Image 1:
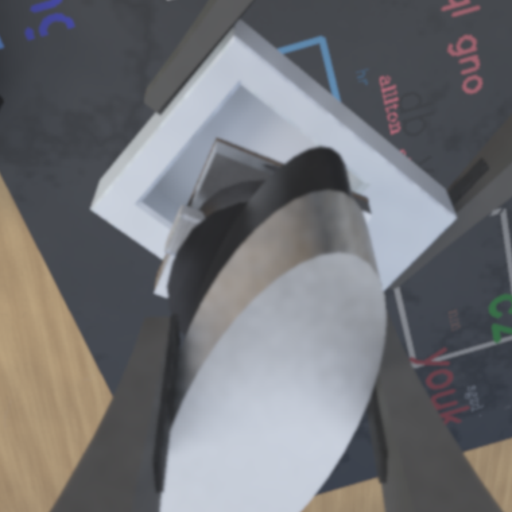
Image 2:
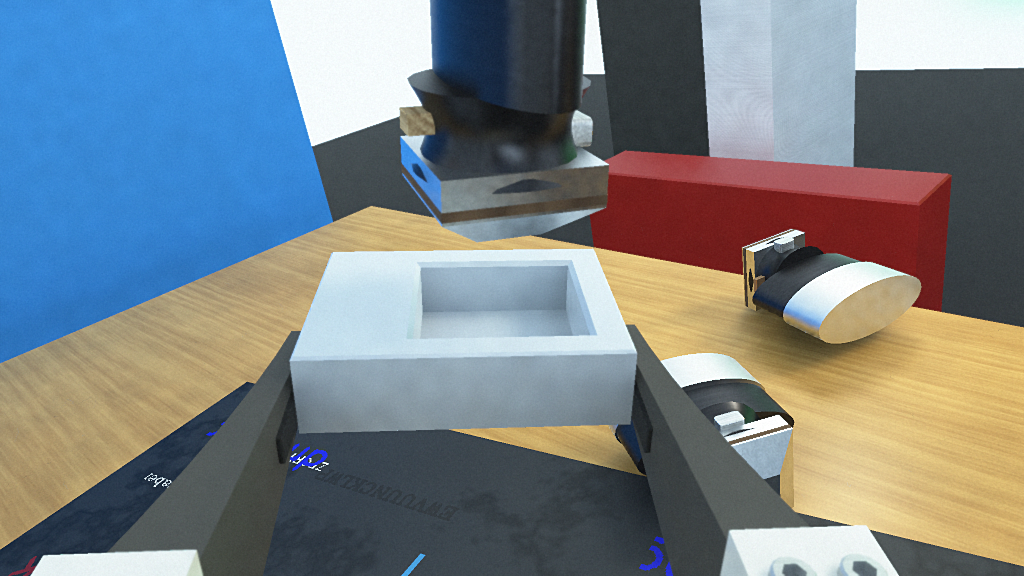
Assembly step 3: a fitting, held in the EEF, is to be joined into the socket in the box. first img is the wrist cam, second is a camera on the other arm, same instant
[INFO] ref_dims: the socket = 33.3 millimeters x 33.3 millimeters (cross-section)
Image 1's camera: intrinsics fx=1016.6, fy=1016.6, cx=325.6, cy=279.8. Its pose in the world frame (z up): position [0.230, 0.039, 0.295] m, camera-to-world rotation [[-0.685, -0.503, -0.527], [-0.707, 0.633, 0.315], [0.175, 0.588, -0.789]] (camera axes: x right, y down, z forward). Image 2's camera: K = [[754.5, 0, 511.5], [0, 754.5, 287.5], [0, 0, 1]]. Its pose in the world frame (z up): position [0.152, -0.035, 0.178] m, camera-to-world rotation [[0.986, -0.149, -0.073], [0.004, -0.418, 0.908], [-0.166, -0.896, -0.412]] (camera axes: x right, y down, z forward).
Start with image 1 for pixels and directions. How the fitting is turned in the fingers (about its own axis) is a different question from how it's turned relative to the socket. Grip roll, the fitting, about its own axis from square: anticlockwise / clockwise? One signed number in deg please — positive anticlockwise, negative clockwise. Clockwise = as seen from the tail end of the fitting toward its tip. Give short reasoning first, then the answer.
Across its tip, its midline runs from [230, 207] to [290, 230]
Square in the fingers, that would run from [228, 219] to [293, 218]
So it's rolled about 25° clockwise
So: -25

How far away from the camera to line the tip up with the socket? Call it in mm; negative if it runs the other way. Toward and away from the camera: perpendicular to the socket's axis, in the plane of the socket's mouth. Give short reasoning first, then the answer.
Image 1: tip at [260, 219], socket at [252, 194]
Image 2: tip at [498, 226], socket at [498, 295]
Let g be the gap along the axis, d the offset away from image 1's camera, and s the offset to the right in image 1
s ≈ 1.6 mm
In image 1 it looks 4.8 mm out along the axis: 0.4 g + 0.91 d - 0.01 s = 4.8
In image 2 it looks 13.3 mm out along the axis: 0.9 g + 0.33 d - 0.3 s = 13.3
Solving: g = 15.9 mm, d = -1.7 mm
So: 1.7

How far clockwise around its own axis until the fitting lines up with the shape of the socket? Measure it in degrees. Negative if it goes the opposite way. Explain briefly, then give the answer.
Across its tip, its midline runs from [230, 207] to [290, 230]
Matched to the socket, that would run from [235, 200] to [285, 237]
So it's rolled about 16° anticlockwise
So: 16

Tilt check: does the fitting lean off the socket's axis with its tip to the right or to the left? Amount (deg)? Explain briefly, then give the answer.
Tip at [260, 219]
50 mm back along its center line: [264, 358]
If it were straight, that would be at [262, 358]
The difference has a component of 1.9 px to the right
At about 6.56 px/mm, that's 1.9 / 6.56 = 0.3 mm
Its tail end leans asin(0.3 / 50) = 0° that way
So: 0 deg
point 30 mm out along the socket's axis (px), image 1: [252, 260]
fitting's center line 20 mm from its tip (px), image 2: [498, 123]
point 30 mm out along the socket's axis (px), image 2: [498, 152]
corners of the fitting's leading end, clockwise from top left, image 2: [457, 219], [517, 212], [541, 234], [477, 242]
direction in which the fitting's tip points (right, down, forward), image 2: [-0.01, 0.90, 0.44]
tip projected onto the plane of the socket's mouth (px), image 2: [498, 300]
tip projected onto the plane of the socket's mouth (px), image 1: [260, 186]
